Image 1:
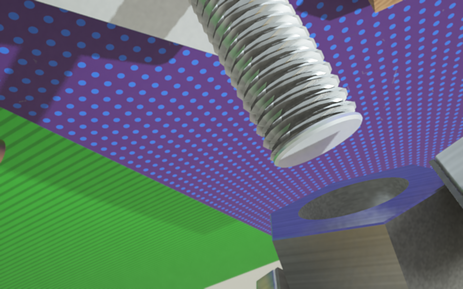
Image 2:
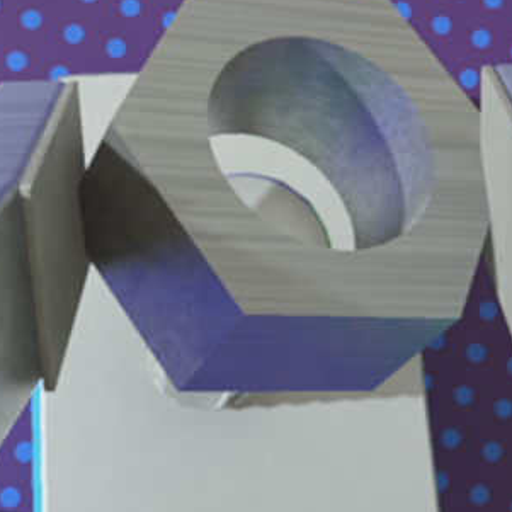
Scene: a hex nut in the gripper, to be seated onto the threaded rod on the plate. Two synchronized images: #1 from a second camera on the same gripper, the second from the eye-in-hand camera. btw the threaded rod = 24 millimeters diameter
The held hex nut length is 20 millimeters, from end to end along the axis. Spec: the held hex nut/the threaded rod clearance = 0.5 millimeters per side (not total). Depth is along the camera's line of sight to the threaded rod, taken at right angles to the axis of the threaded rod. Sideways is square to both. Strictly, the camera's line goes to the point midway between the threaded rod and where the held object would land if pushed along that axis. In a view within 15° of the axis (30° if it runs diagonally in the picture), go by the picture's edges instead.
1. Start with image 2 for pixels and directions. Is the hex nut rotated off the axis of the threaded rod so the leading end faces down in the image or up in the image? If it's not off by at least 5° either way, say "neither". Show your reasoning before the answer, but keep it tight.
Leading end at (254, 228)
20 mm back along its center line: (322, 139)
If it were straight, that would be at (274, 182)
The difference has a component of 47.5 px up in the image
At about 9.63 px/mm, that's 47.5 / 9.63 = 4.9 mm
Its rear end leans asin(4.9 / 20) = 14° that way, so its leading end points down in the image
So: down

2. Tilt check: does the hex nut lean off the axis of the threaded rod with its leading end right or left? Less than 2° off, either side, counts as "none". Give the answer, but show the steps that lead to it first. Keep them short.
Leading end at (254, 228)
20 mm back along its center line: (322, 139)
If it were straight, that would be at (274, 182)
The difference has a component of 50.2 px right
At about 9.93 px/mm, that's 50.2 / 9.93 = 5.1 mm
Its rear end leans asin(5.1 / 20) = 15° that way, so its leading end points left
So: left

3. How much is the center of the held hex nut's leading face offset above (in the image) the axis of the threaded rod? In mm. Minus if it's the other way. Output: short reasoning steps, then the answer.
Leading end at (254, 228), threaded rod at (243, 261)
Gap along the axis ≈ 13.9 mm
Pushed straight on, it lands at (243, 253)
Its miss has a component of 7.3 px up in the image
Scale that way ≈ 7.98 px/mm
Offset = 7.3 / 7.98 = 0.9 mm
So: 0.9

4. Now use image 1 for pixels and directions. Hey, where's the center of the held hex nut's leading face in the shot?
(350, 197)

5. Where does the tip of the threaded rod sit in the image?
(319, 144)

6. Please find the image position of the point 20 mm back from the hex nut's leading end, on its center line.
(380, 279)

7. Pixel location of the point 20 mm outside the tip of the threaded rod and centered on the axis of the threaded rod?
(364, 222)

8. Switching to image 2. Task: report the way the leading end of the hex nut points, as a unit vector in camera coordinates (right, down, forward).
[-0.36, 0.54, 0.76]

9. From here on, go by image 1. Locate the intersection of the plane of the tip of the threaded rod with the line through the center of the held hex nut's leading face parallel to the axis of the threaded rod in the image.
(320, 145)
